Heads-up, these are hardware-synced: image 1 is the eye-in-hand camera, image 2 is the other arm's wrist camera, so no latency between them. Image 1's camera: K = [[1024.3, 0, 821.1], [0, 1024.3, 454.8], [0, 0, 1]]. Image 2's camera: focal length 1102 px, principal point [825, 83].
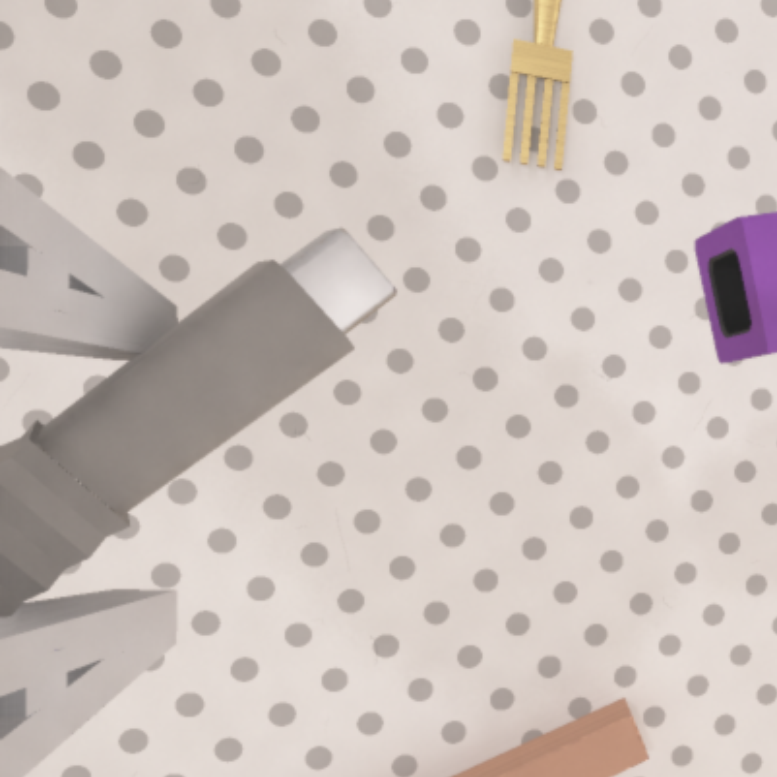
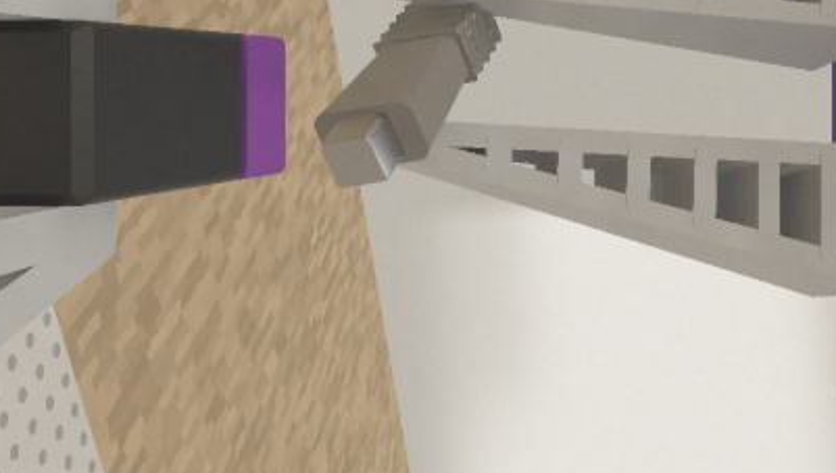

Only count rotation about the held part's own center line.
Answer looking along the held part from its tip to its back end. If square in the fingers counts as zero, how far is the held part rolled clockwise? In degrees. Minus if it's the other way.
-10
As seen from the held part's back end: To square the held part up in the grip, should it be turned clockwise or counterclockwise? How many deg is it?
10 deg counterclockwise
